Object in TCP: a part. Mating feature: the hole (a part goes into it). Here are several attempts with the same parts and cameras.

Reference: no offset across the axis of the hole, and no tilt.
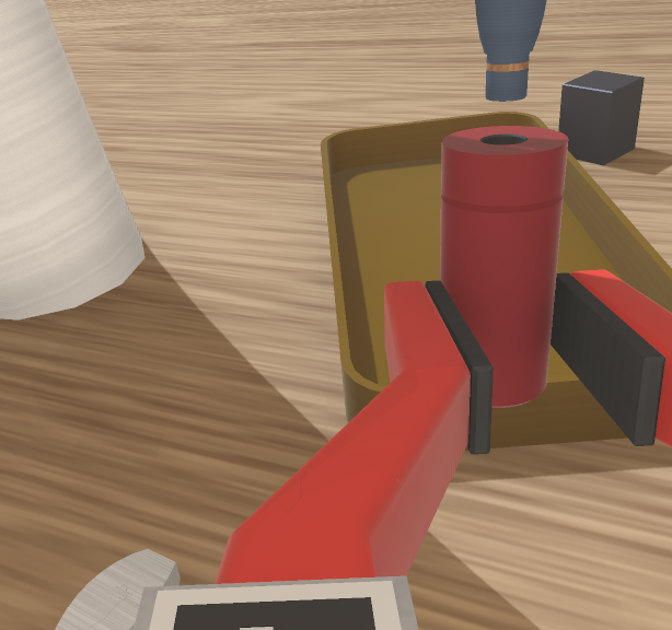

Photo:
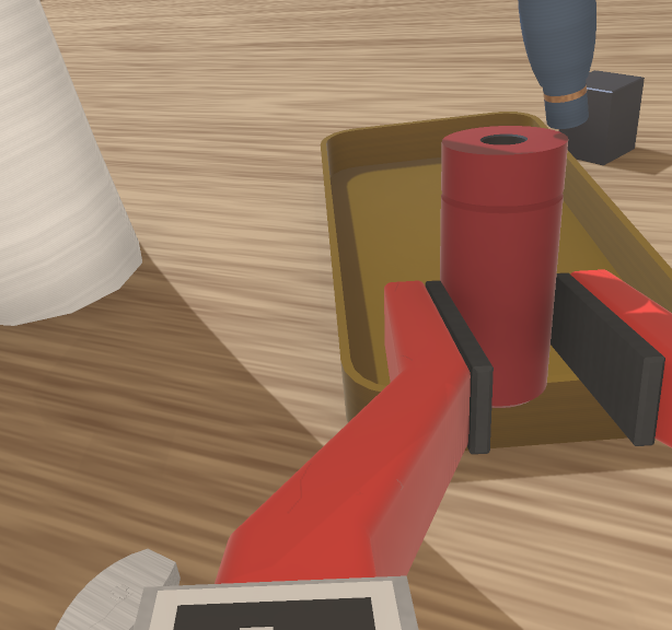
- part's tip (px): [567, 120]
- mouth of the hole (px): [503, 139]
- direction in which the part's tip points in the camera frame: [0.30, 0.80, 0.53]
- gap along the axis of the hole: 1.9 mm

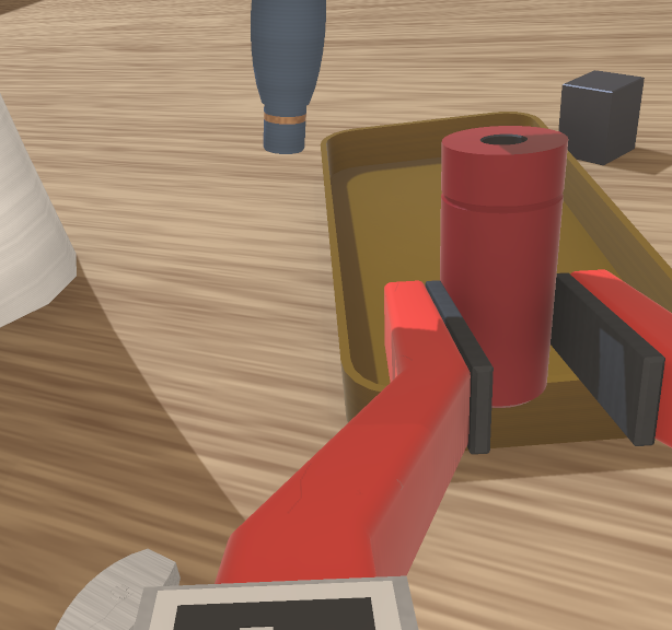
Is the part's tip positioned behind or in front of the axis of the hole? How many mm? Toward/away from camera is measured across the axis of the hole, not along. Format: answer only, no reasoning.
in front, 11.3 mm
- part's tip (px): [283, 148]
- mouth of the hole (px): [503, 139]
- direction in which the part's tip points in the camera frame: [-0.02, 0.88, 0.47]
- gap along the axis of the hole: 2.9 mm

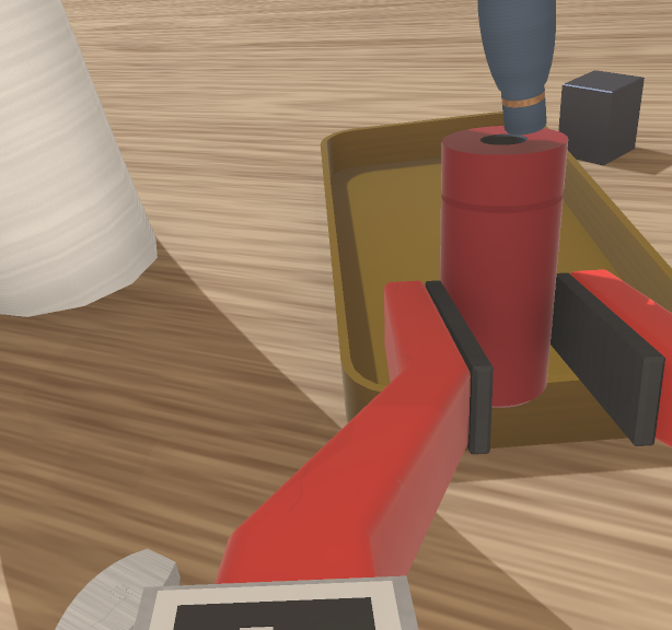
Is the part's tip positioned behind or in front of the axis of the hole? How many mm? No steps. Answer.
in front, 2.2 mm
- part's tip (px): [525, 127]
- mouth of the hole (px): [503, 139]
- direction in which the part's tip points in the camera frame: [0.25, 0.81, 0.52]
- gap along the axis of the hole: 2.1 mm

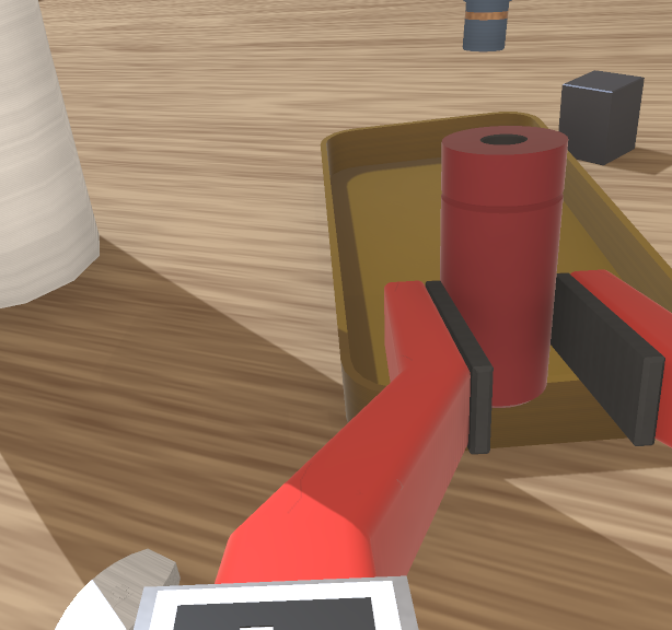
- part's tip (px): [483, 49]
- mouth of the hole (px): [503, 139]
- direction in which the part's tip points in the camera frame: [0.03, 0.90, 0.44]
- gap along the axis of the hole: 11.9 mm

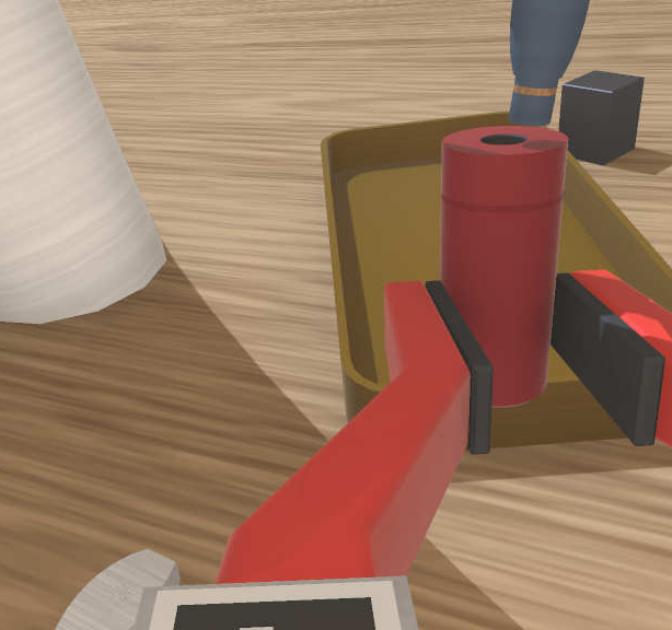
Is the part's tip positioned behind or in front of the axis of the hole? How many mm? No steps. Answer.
in front, 2.4 mm
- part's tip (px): [529, 121]
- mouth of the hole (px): [503, 139]
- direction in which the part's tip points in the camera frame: [-0.02, 0.90, 0.44]
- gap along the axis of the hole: 2.8 mm

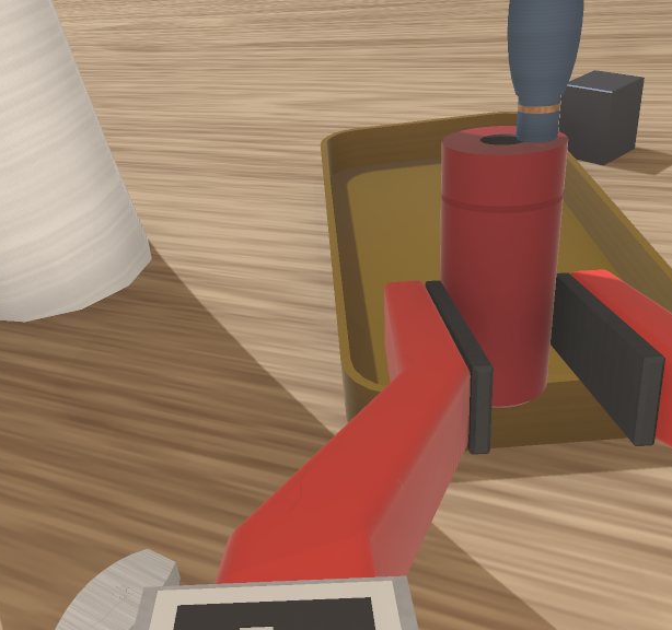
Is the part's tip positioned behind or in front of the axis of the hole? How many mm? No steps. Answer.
in front, 0.1 mm
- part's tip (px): [536, 138]
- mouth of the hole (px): [503, 139]
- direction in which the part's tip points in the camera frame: [0.09, 0.90, 0.43]
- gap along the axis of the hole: 0.2 mm

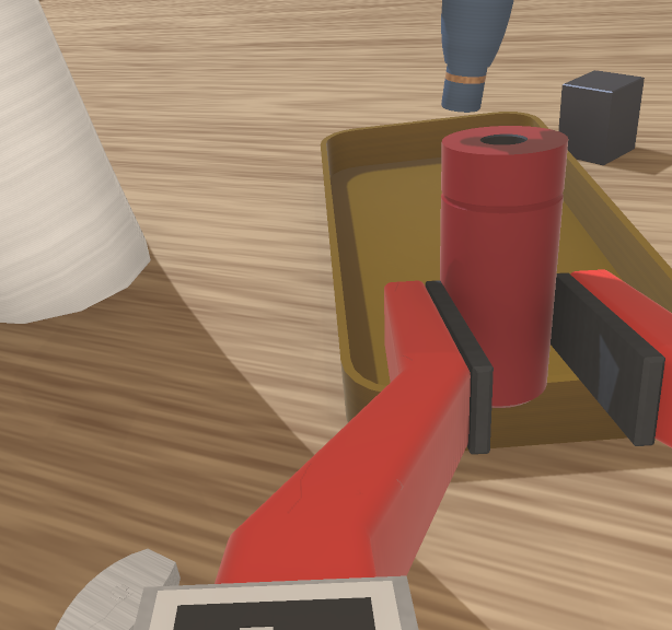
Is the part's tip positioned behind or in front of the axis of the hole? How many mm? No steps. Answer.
behind, 0.9 mm
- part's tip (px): [460, 107]
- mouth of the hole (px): [503, 139]
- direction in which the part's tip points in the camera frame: [-0.03, 0.87, 0.49]
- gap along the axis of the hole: 4.3 mm
